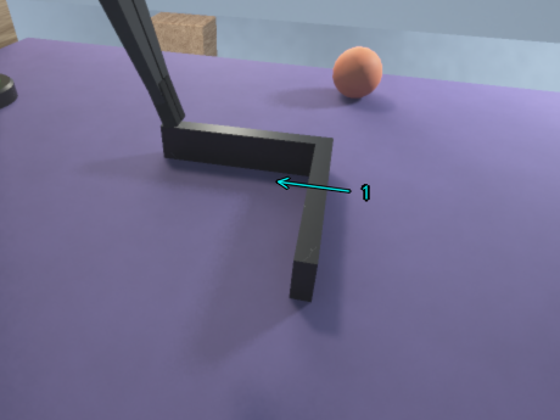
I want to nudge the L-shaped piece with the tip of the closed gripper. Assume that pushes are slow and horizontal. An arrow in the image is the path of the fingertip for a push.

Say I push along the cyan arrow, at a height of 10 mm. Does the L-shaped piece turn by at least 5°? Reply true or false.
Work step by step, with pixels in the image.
The push goes from (349, 191) to (278, 181).
In the image, it goes mostly left.
The center of mass is at (274, 175). Projected to the push's height, it's at (274, 182).
The push's line passes through the center of mass.
Pushing left, through the center of mass, slides it with almost no turn.
Answer: false
